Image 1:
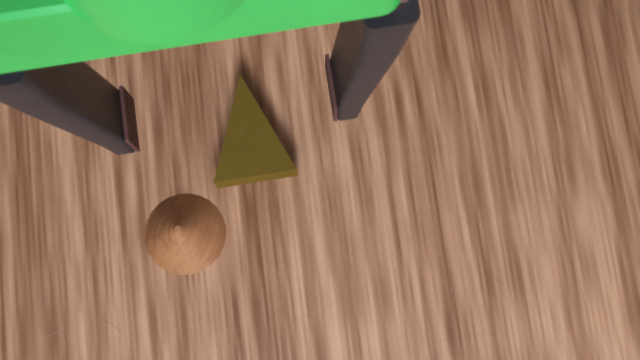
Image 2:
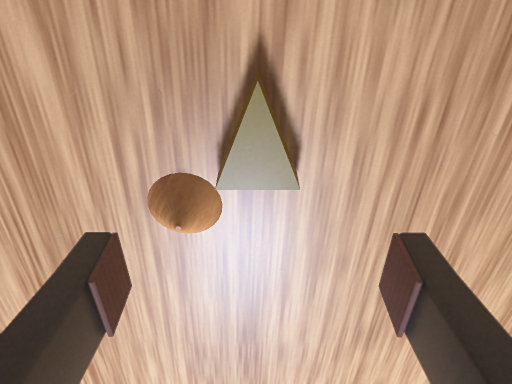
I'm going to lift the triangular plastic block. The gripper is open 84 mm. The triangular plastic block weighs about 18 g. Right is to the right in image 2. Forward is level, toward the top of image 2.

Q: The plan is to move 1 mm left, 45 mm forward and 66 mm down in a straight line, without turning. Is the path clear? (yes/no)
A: yes
